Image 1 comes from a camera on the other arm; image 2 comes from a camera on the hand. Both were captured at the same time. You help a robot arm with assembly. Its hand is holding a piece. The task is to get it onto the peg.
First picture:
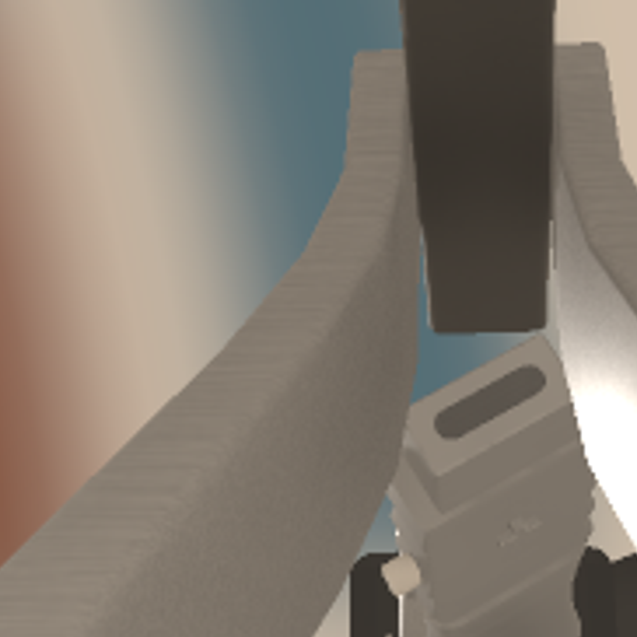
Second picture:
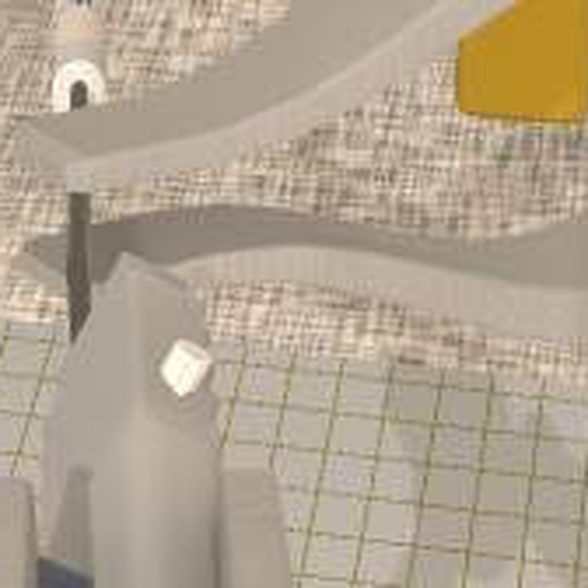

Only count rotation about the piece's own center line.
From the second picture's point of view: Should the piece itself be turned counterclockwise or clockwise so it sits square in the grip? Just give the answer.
counterclockwise

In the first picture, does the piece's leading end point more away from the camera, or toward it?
toward
